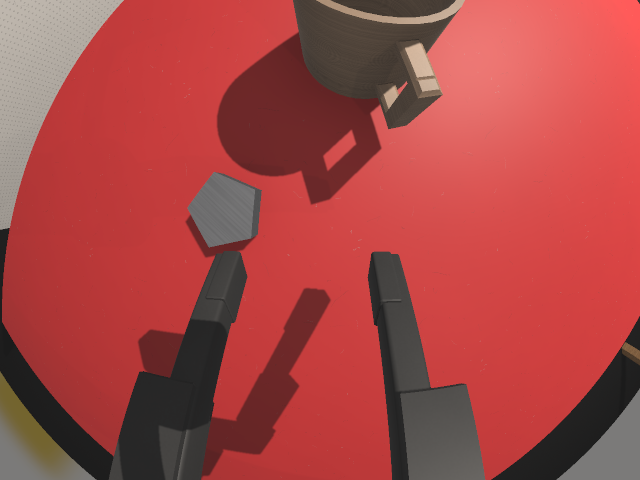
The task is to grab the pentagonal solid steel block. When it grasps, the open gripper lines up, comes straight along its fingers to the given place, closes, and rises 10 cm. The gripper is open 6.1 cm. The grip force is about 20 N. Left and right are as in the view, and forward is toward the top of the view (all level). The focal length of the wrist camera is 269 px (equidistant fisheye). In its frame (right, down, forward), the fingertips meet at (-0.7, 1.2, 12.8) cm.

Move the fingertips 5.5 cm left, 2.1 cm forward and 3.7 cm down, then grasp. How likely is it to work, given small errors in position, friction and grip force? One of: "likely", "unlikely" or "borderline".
unlikely

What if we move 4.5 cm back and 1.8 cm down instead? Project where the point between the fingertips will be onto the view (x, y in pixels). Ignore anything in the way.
(309, 330)

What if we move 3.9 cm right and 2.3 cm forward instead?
(388, 217)

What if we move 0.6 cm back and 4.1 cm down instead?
(310, 258)

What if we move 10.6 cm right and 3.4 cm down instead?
(470, 250)
